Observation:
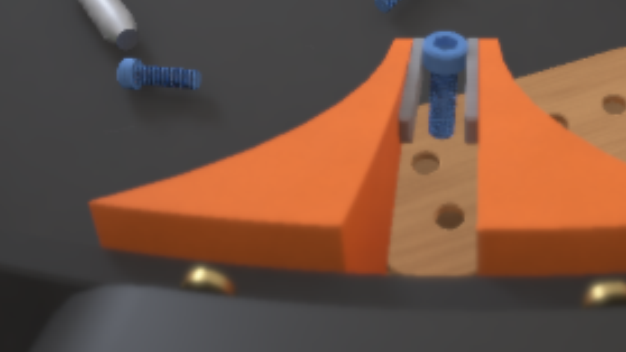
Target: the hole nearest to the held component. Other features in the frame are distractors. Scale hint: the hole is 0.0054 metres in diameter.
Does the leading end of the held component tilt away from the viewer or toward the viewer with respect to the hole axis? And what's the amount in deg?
5 degrees toward

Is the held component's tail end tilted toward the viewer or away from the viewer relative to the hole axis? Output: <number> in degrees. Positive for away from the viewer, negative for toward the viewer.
+5

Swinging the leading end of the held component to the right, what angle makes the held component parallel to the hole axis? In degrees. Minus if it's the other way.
+4

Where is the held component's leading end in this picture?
(441, 131)

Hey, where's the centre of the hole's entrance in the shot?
(425, 162)

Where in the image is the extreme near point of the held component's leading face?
(442, 140)

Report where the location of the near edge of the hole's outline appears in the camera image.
(426, 173)

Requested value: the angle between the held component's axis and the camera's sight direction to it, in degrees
47

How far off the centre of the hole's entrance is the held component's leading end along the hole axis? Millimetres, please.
8.6 mm

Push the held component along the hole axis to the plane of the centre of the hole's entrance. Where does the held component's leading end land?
(442, 160)

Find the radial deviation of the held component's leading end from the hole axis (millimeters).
3.3
